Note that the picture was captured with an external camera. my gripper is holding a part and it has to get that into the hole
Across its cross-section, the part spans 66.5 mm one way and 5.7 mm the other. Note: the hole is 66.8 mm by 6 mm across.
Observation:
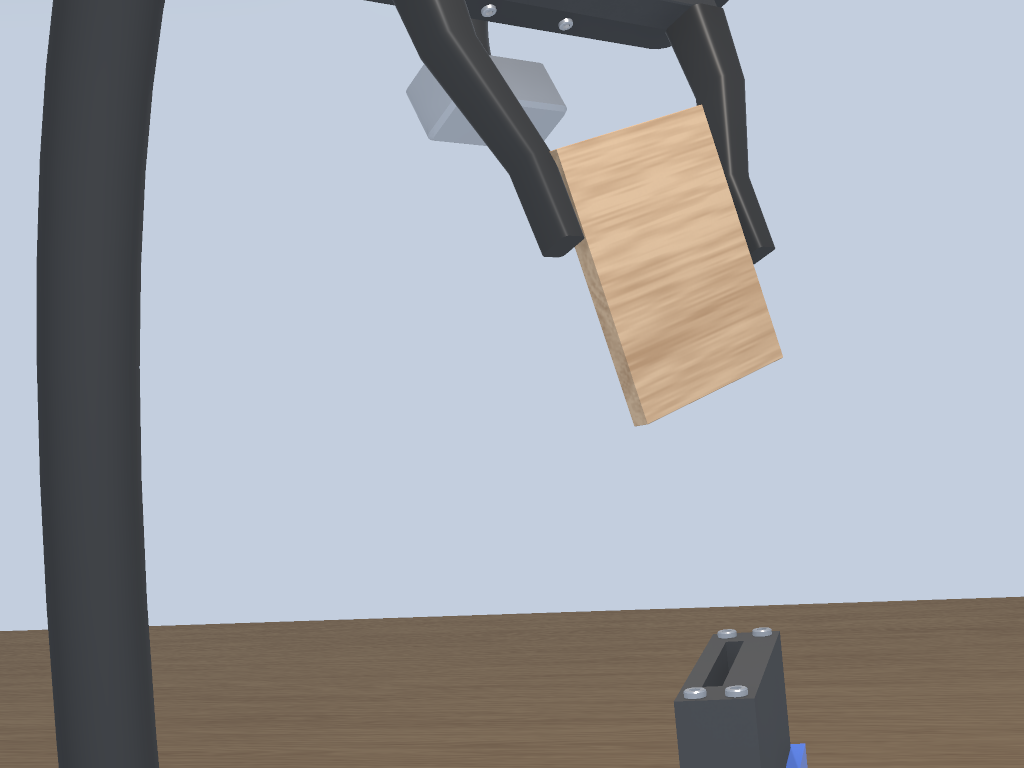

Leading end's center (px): (711, 390)
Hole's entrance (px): (724, 662)
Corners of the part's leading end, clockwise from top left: (634, 426), (769, 360), (783, 357), (647, 424)
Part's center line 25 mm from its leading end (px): (686, 314)
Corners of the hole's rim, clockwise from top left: (725, 641), (743, 640), (722, 686), (701, 686)
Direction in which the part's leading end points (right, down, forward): [0.32, 0.94, 0.10]
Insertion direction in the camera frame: [0.10, 1.00, 0.02]
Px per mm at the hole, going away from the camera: 0.7
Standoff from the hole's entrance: 8.6 cm
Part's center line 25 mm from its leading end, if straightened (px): (704, 310)
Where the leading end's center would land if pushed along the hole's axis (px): (737, 665)

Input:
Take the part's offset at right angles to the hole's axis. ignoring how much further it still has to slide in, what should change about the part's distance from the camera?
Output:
make it farther

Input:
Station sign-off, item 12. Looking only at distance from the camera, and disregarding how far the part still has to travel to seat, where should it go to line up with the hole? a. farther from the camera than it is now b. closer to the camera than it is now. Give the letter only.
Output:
a

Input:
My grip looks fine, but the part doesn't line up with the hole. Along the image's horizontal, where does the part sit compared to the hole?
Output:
To the right of it.

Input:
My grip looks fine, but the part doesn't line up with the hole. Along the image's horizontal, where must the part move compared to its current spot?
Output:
To the left of it.

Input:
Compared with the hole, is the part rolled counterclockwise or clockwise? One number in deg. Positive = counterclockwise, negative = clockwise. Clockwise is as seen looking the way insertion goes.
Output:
-36

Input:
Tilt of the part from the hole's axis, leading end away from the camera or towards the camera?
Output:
Away

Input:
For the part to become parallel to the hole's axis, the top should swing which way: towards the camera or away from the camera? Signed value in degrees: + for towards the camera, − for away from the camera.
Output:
-6
